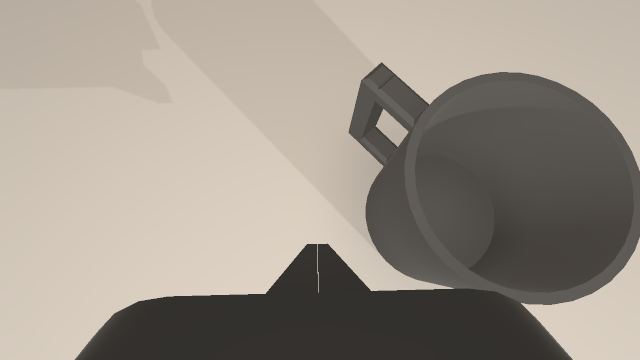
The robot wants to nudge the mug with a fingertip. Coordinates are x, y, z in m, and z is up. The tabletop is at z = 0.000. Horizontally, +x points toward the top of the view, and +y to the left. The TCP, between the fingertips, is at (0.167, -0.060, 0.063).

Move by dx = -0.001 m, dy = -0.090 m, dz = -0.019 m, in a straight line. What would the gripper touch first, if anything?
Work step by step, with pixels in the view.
Path of the gripper's tip: (317, 250) to (517, 254)
Height above the table: 0.063 m to 0.044 m
After 0.031 m, a finger hits the mug at (406, 248).
Answer: The mug

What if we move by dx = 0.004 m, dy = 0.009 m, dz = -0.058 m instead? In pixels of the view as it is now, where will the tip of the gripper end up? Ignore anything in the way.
(301, 245)
